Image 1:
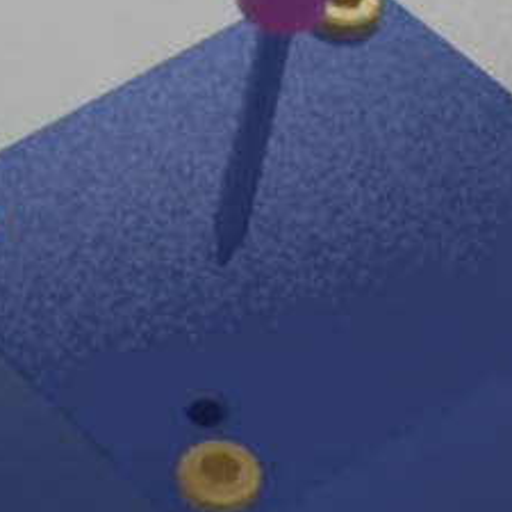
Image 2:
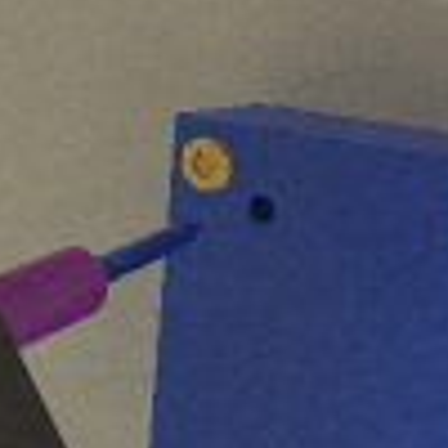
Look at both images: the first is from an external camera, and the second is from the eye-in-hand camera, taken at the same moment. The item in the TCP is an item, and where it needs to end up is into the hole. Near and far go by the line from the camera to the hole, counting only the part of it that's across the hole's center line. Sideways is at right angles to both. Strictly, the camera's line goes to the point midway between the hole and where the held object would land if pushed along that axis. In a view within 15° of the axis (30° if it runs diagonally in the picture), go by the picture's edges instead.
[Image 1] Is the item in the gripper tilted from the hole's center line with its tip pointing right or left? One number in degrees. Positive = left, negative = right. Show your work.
Tip at (222, 265)
20 mm back along its center line: (262, 84)
If it were straight, that would be at (241, 89)
The difference has a component of 20.6 px right
At about 13.09 px/mm, that's 20.6 / 13.09 = 1.6 mm
Its back end leans asin(1.6 / 20) = 5° that way, so its tip points left
So: 5
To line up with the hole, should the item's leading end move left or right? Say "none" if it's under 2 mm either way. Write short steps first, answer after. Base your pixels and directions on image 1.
Tip at (222, 265), hole at (205, 409)
Gap along the axis ≈ 18.0 mm
Pushed straight in, it lands at (206, 408)
Its miss has a component of 0.2 px right
Scale that way ≈ 11.82 px/mm
Offset = 0.2 / 11.82 = 0.0 mm
So: none
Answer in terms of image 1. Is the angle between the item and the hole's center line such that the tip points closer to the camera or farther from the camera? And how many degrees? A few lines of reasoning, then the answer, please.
Tip at (222, 265)
20 mm back along its center line: (262, 84)
If it were straight, that would be at (241, 89)
The difference has a component of 7.4 px farther from the camera
At about 9.04 px/mm, that's 7.4 / 9.04 = 0.8 mm
Its back end leans asin(0.8 / 20) = 2° that way, so its tip points closer to the camera
So: closer, 2°
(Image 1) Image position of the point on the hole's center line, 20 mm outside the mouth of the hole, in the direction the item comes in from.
(223, 249)
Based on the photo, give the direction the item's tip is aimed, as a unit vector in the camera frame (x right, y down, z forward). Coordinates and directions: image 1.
[-0.03, 0.68, 0.73]
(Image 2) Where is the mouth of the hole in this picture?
(259, 209)
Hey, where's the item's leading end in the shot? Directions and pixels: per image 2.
(201, 226)
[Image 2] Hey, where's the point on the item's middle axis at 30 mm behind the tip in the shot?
(68, 285)
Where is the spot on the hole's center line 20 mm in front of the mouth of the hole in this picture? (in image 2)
(193, 227)
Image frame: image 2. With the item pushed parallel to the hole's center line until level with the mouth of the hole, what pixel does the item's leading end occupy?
(259, 209)
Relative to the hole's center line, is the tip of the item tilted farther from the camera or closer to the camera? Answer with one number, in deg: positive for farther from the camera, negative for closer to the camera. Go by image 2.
-3
